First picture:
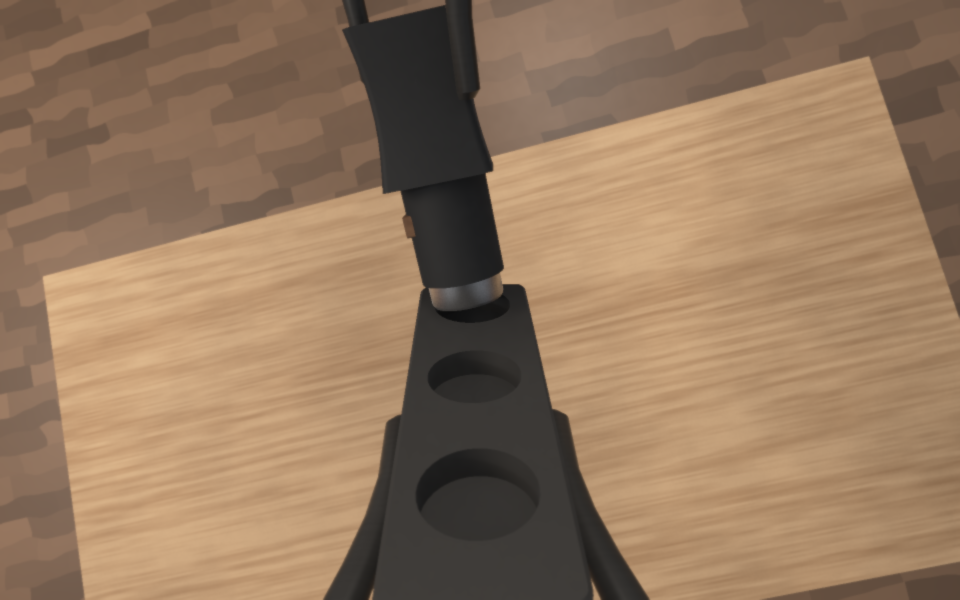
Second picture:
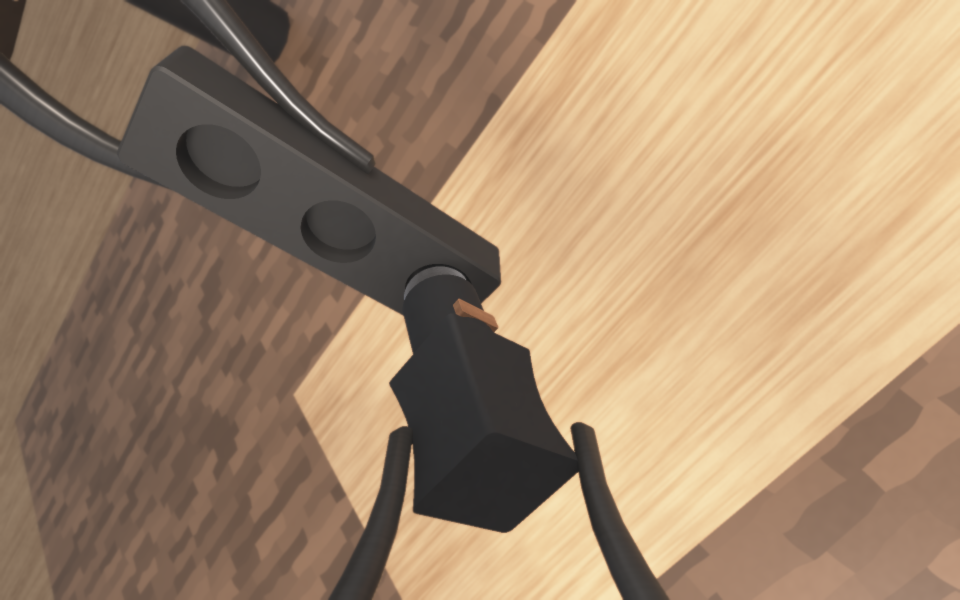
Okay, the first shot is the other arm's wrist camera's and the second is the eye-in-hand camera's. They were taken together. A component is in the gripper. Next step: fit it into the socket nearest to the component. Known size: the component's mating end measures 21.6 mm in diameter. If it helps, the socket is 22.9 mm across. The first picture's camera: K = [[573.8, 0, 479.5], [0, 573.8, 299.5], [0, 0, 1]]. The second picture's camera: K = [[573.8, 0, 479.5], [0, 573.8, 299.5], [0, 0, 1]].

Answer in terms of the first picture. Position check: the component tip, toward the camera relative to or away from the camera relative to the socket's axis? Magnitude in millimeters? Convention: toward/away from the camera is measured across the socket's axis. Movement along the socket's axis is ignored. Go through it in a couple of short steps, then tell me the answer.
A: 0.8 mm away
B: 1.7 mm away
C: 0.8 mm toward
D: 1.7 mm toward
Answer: The first picture: tip at [468, 299], socket at [472, 304]
The second picture: tip at [436, 292], socket at [439, 291]
Let g be the gap along the axis, d the offset away from the first picture's camera, and s the offset to the right in the first picture
s ≈ -1.1 mm
In the first picture it looks 1.8 mm out along the axis: 0.89 g + 0.45 d = 1.8
In the second picture it looks -0.9 mm across the axis (right is positive): 0.85 d - 0.53 s = -0.9
Solving: g = 2.9 mm, d = -1.7 mm
So: D
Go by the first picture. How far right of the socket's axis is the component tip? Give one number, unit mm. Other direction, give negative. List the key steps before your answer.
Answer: Tip at [468, 299], socket at [472, 304]
Gap along the axis ≈ 2.9 mm
Pushed straight in, it lands at [468, 307]
Its miss has a component of 3.7 px left
Scale that way ≈ 3.31 px/mm
Offset = 3.7 / 3.31 = 1.1 mm
So: -1.1
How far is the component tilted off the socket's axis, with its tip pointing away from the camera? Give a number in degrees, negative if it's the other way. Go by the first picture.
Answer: -10
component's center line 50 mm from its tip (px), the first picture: [431, 127]
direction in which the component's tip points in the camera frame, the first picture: [0.20, 0.94, 0.27]
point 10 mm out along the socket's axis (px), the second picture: [437, 310]
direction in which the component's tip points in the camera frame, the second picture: [-0.25, -0.60, 0.76]
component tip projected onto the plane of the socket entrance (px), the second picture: [436, 286]
